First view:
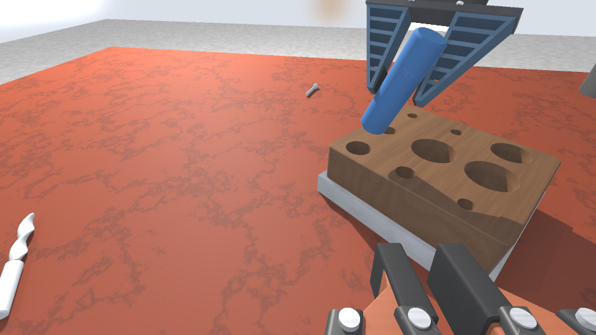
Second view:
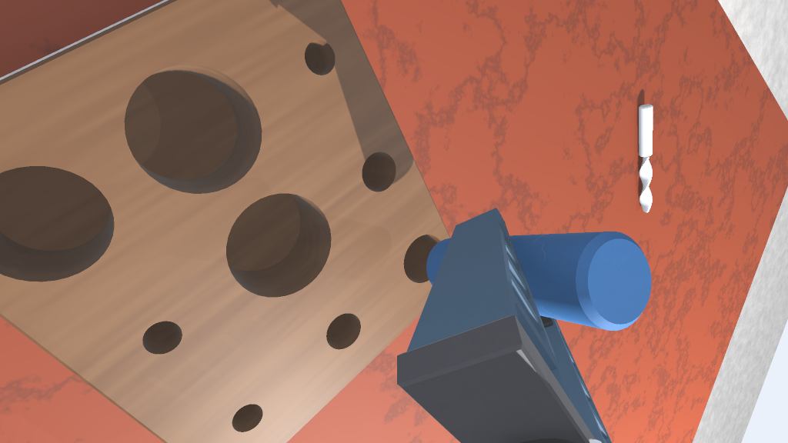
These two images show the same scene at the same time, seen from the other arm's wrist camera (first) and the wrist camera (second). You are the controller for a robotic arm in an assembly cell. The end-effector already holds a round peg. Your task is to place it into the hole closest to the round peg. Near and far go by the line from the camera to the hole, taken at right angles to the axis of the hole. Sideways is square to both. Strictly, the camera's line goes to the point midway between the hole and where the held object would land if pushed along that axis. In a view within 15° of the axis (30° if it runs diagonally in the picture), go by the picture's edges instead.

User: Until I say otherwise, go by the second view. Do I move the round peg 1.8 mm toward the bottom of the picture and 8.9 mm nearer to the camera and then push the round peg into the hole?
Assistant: Not yet. That move goes the wrong way. Tilt the round peg's back end 9° toward the bottom of the picture and 19° further from the camera, pivoting on its tip. Shift the round peg 1.8 mm toward the bottom of the picture and 8.9 mm further from the camera. Then push it straight in.
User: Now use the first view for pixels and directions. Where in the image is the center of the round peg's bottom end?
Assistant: [372, 126]
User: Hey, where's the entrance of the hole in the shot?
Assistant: [358, 147]
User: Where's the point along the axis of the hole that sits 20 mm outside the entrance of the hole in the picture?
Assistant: [361, 129]
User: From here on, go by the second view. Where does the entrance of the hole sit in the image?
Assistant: [424, 258]
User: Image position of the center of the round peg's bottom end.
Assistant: [450, 266]
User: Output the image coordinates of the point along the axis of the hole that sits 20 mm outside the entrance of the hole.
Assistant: [452, 271]
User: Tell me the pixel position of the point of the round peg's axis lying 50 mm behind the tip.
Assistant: [527, 273]
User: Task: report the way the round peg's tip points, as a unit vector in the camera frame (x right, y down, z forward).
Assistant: [-0.36, 0.06, 0.93]
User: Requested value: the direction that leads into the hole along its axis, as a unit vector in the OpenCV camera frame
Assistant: [-0.55, -0.22, 0.80]
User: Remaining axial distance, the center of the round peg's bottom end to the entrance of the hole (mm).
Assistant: 26.4 mm
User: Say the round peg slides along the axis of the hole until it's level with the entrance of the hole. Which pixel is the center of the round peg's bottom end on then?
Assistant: [413, 249]
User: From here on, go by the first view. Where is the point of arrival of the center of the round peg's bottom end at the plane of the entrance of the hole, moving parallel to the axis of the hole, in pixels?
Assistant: [367, 150]
